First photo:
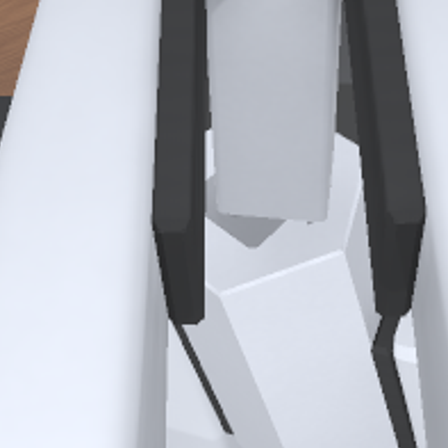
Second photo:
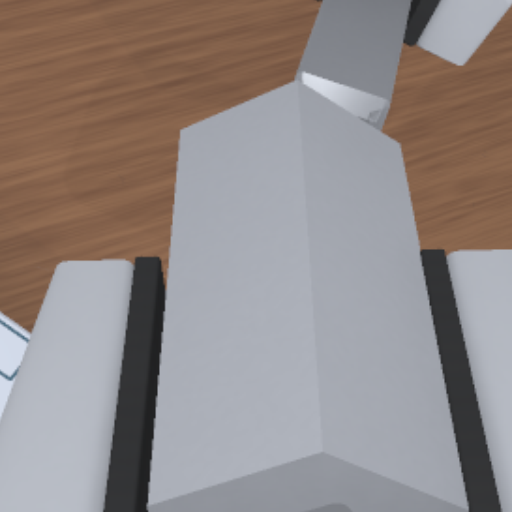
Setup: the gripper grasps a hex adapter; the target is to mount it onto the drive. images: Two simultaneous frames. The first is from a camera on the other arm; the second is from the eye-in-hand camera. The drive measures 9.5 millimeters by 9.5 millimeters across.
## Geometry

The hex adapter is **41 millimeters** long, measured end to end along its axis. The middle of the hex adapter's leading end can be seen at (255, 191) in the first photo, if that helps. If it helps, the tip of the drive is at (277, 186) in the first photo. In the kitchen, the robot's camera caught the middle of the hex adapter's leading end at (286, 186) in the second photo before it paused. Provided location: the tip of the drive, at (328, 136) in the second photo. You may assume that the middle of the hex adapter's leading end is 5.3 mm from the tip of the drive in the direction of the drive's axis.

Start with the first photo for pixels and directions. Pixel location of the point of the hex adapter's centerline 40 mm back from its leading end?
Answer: (330, 407)

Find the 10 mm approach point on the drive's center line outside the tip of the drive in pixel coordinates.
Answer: (277, 252)

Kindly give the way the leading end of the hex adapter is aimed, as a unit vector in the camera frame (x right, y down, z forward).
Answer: [-0.21, -0.73, -0.65]

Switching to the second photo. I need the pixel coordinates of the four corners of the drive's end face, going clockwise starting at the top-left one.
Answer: (300, 89), (378, 114), (355, 180), (281, 156)

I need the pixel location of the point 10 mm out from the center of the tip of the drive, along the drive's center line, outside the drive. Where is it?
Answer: (312, 194)

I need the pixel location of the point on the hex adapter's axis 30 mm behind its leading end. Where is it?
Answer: (297, 432)

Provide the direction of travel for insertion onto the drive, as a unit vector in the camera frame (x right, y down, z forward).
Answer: [0.15, -0.70, 0.70]

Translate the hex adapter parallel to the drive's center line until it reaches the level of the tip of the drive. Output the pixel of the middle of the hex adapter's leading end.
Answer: (296, 156)

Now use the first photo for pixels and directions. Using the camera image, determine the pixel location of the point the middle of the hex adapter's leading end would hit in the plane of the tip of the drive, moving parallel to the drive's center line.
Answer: (254, 154)

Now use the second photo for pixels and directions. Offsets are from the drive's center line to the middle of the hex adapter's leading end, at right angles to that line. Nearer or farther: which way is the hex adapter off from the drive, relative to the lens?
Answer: Farther

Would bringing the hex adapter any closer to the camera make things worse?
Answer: No

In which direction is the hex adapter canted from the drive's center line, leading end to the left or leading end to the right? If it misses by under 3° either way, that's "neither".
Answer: left

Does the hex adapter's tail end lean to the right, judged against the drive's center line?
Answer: yes

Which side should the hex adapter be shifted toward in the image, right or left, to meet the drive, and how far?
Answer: Right, 3 mm

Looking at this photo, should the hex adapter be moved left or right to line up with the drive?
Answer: It should be moved right.

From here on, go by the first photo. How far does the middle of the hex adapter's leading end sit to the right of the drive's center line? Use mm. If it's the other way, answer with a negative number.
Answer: -2

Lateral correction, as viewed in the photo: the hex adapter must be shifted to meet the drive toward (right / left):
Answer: Right
